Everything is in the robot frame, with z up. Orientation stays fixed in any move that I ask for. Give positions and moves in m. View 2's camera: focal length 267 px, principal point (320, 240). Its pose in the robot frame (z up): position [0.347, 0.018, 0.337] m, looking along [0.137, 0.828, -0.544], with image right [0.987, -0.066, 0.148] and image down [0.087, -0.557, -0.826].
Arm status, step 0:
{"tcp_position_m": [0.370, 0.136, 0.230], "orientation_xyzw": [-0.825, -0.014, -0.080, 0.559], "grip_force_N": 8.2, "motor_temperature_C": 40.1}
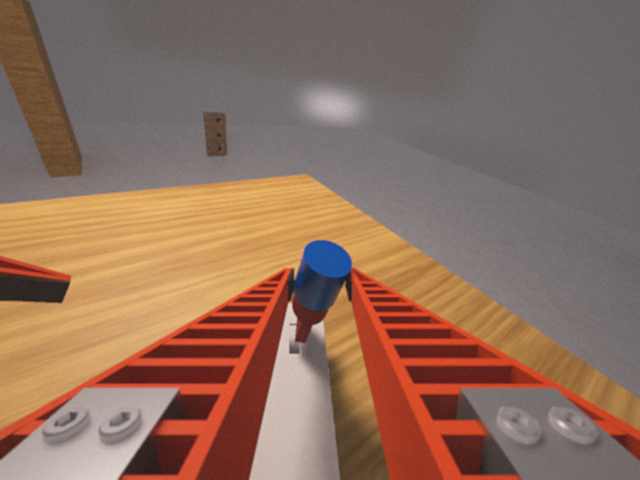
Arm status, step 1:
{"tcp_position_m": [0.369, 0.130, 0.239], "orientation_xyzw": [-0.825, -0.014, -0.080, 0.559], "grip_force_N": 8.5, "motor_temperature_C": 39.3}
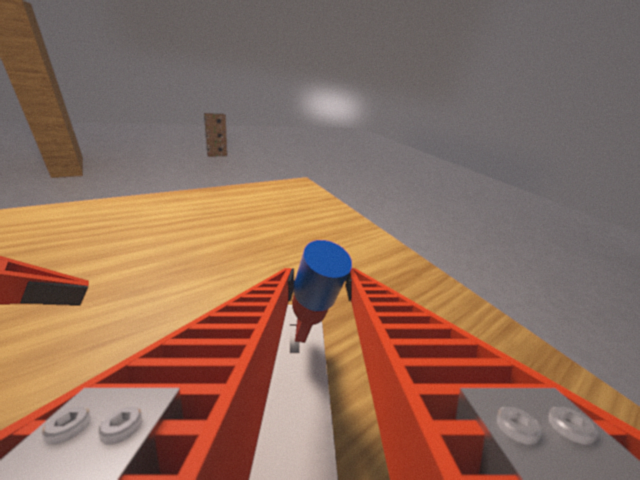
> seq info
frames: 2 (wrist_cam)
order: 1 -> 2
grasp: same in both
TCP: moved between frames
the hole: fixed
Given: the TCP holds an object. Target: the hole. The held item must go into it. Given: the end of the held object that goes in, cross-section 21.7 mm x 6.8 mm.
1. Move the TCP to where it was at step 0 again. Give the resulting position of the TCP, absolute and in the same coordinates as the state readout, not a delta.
[0.370, 0.136, 0.230]

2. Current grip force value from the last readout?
8.5 N

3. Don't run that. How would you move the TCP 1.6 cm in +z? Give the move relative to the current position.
[0.000, 0.000, 0.016]
